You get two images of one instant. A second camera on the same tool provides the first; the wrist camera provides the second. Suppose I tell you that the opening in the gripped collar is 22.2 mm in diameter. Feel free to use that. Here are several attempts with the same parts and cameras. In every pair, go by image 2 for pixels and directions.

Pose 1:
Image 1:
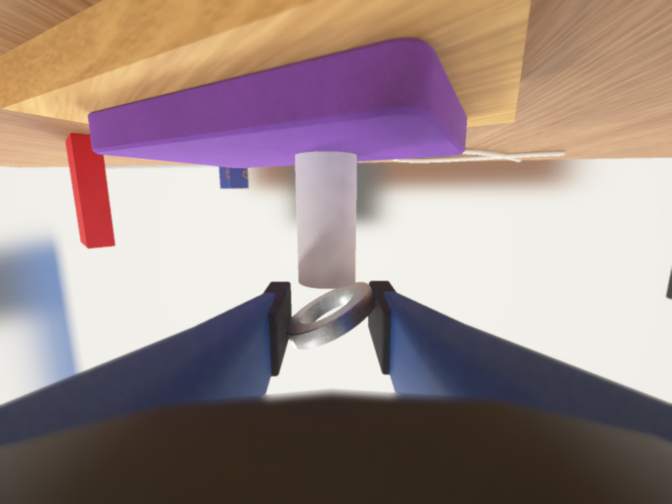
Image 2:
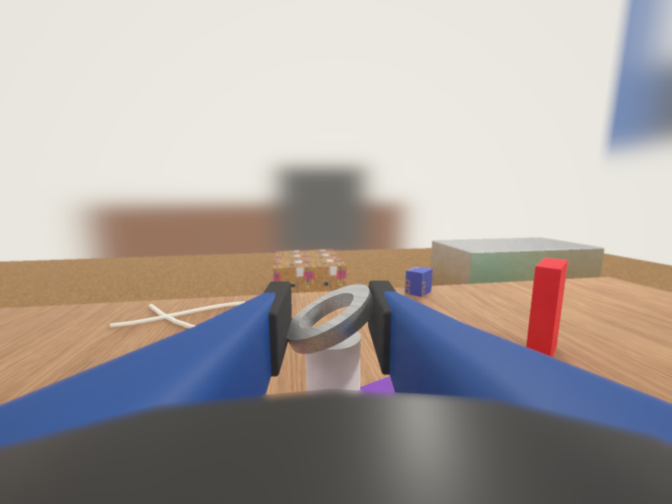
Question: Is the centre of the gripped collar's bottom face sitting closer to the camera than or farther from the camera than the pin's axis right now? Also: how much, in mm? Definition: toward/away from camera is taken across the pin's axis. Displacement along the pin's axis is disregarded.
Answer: 5.8 mm closer
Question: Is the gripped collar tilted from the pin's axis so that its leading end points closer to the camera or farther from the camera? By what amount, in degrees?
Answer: 1.5° farther
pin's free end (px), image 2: (333,336)
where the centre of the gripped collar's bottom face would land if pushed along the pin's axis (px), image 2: (333,342)

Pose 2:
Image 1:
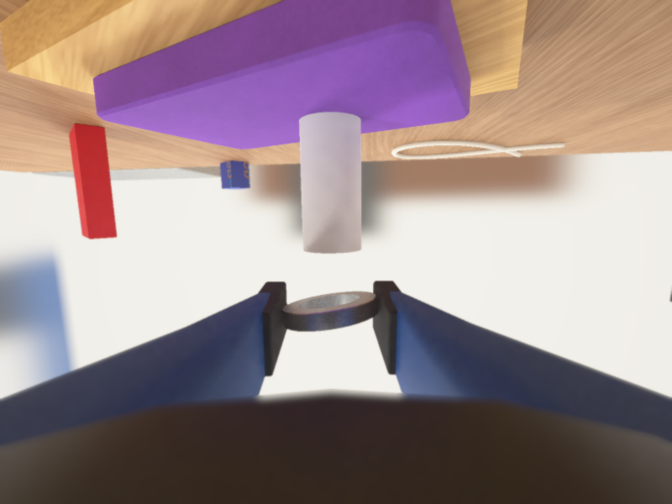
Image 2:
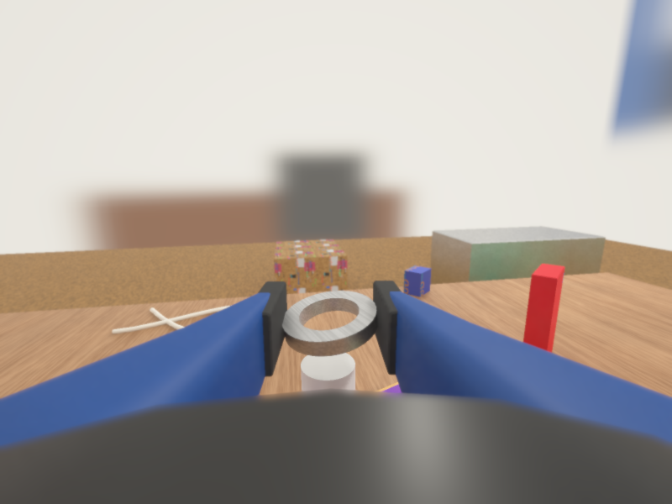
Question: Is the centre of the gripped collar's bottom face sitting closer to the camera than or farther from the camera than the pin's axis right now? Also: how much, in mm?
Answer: 4.9 mm closer
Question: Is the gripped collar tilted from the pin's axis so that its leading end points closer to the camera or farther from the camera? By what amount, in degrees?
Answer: 6.5° farther
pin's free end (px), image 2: (328,363)
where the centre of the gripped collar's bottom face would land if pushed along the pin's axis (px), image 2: (332,370)

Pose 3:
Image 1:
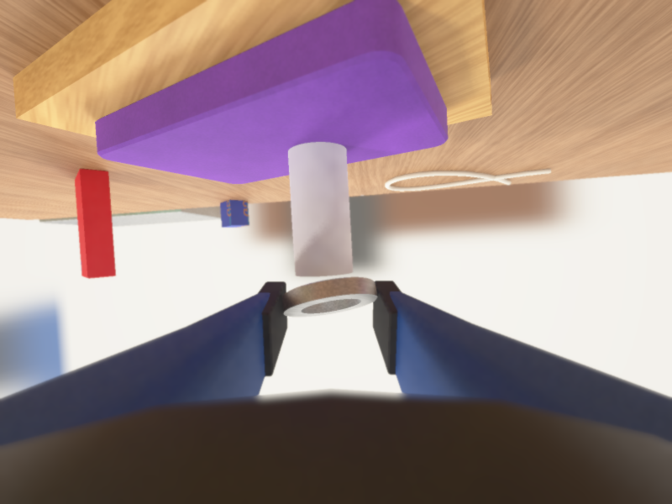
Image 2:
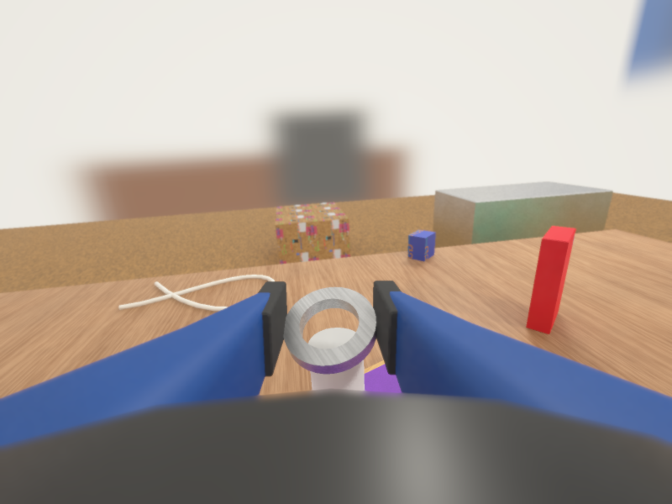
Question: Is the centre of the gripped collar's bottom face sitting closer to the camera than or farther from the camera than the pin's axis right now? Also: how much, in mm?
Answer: 1.4 mm closer
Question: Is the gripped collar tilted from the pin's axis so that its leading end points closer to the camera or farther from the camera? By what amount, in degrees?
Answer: 20.9° farther
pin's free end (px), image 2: (335,343)
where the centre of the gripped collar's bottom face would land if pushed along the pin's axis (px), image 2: (332,345)

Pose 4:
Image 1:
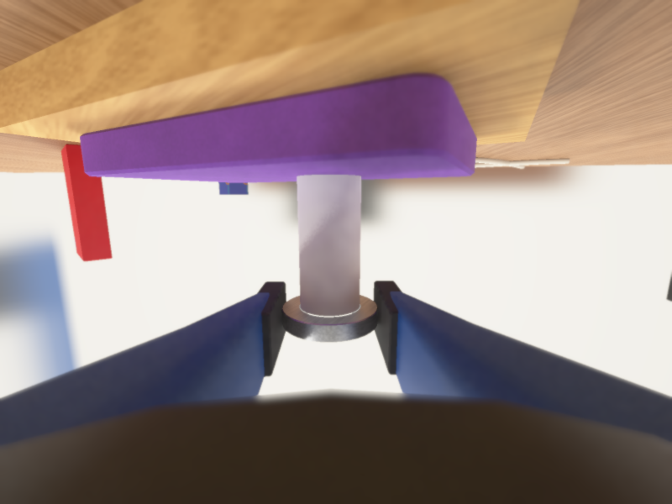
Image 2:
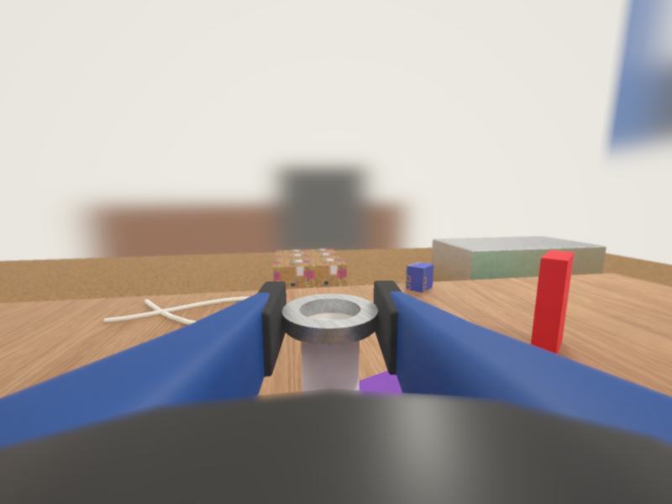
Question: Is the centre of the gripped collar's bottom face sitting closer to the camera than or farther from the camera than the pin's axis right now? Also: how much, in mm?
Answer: 0.0 mm
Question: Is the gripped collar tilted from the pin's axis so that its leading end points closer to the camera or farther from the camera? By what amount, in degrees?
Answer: 0.0°
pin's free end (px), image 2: (330,324)
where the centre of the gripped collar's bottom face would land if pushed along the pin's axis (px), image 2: (330,324)

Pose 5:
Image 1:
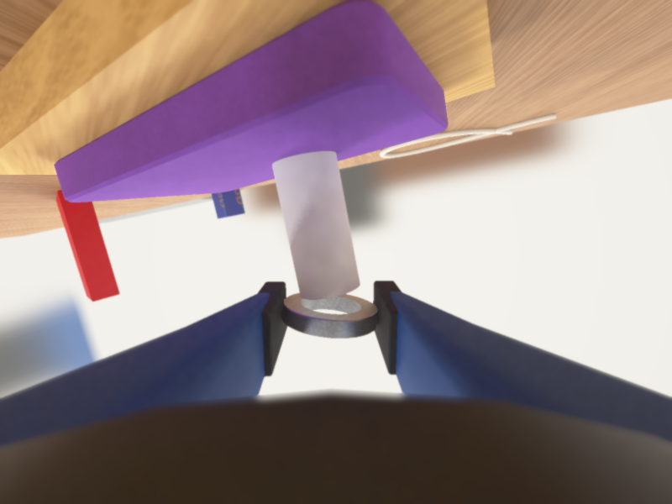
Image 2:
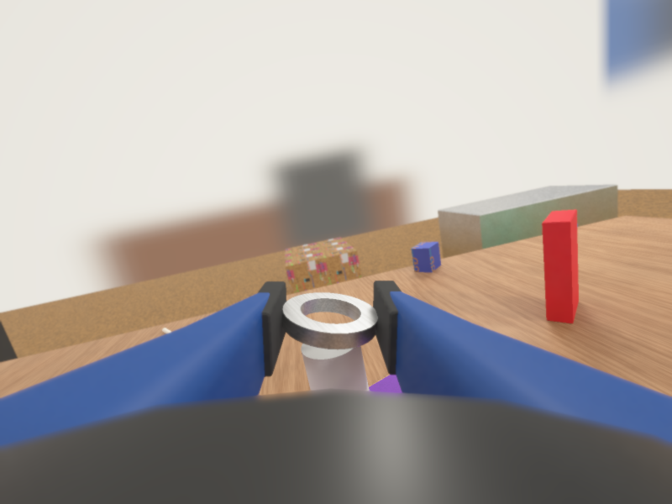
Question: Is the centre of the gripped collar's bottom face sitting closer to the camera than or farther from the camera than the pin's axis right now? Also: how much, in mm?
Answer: 1.9 mm farther
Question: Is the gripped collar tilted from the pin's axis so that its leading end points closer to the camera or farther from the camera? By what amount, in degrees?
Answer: 2.5° farther
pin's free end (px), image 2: (330,342)
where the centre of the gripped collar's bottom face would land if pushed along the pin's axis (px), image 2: (332,339)
